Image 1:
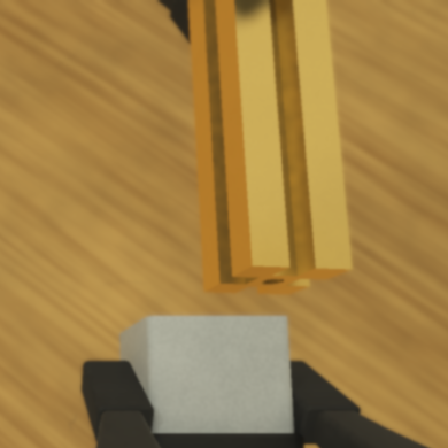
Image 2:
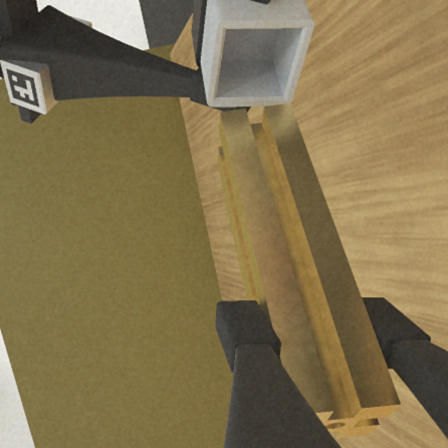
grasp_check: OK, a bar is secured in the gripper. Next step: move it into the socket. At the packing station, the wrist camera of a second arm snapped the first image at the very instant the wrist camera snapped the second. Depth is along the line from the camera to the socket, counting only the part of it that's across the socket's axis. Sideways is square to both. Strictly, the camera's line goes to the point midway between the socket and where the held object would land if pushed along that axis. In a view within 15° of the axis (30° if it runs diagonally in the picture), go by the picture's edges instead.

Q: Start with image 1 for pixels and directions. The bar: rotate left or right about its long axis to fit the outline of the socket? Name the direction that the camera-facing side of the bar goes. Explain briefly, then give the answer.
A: Across its tip, its midline runs from (225, 280) to (318, 283)
Matched to the socket, that would run from (223, 281) to (320, 281)
So it's rolled about 5° right
Answer: left
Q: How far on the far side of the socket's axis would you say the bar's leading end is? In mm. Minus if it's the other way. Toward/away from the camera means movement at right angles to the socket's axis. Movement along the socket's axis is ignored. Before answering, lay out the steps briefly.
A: Image 1: tip at (272, 281), socket at (194, 326)
Image 2: tip at (251, 135), socket at (257, 66)
Let g be the gap along the axis, d the offset away from image 1's camera, and s the offset to the right in image 1
s ≈ 15.1 mm
In image 1 it looks 8.4 mm out along the axis: 0.99 g - 0.14 d + 0.01 s = 8.4
In image 2 it looks 17.6 mm out along the axis: 0.57 g + 0.6 d + 0.56 s = 17.6
Solving: g = 9.2 mm, d = 6.5 mm
Answer: 6.5
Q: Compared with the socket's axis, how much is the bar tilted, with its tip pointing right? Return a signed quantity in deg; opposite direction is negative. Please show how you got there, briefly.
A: Tip at (272, 281)
50 mm back along its center line: (256, 61)
If it were straight, that would be at (259, 55)
The difference has a component of 3.0 px left
At about 5.16 px/mm, that's 3.0 / 5.16 = 0.6 mm
Its rear end leans asin(0.6 / 50) = 1° that way, so its tip points right
Answer: 1
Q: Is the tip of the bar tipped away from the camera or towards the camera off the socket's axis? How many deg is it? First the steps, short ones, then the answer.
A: Tip at (272, 281)
50 mm back along its center line: (256, 61)
If it were straight, that would be at (259, 55)
The difference has a component of 5.5 px away from the camera
At about 2.63 px/mm, that's 5.5 / 2.63 = 2.1 mm
Its rear end leans asin(2.1 / 50) = 2° that way, so its tip points towards the camera
Answer: towards, 2°
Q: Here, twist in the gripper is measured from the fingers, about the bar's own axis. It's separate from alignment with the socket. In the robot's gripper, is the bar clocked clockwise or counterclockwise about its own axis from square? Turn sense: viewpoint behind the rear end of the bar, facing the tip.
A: counterclockwise
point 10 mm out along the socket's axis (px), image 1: (192, 278)
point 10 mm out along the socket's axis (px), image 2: (262, 88)
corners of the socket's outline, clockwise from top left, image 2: (226, 30), (303, 29), (284, 98), (216, 99)
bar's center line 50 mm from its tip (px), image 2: (289, 270)
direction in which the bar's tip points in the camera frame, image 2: [-0.07, -0.85, 0.53]
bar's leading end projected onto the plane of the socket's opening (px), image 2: (247, 116)
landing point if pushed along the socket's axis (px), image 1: (274, 326)
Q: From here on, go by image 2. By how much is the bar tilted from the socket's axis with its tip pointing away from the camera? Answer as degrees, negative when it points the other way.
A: -1
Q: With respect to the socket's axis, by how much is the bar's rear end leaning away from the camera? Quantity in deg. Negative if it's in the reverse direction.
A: 1
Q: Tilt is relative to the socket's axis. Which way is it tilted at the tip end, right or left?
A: left
